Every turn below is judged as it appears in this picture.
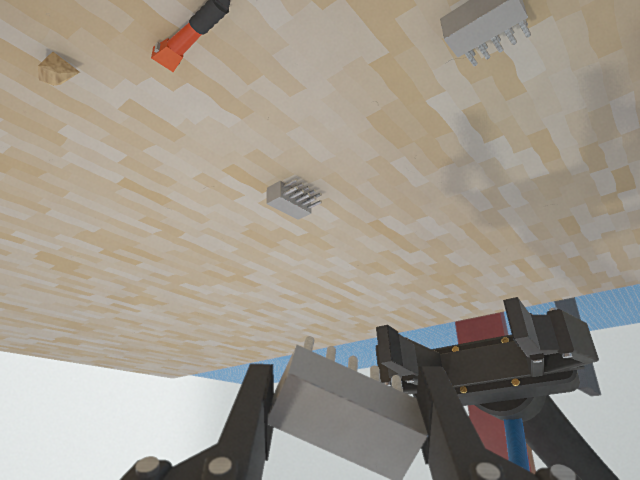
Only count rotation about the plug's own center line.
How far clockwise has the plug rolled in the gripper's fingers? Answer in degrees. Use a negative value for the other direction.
+24
